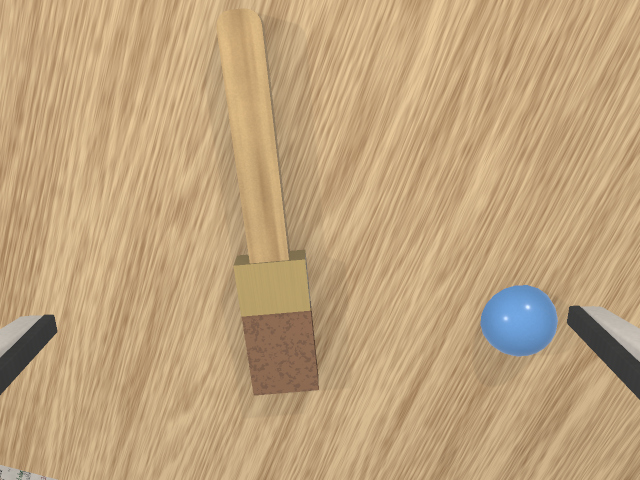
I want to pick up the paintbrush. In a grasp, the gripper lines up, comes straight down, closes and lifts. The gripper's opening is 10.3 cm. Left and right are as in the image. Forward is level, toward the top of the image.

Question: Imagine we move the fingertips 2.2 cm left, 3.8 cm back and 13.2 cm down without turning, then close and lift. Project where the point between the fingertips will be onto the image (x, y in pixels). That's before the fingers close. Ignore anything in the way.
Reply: (264, 258)

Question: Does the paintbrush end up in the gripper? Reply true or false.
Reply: true
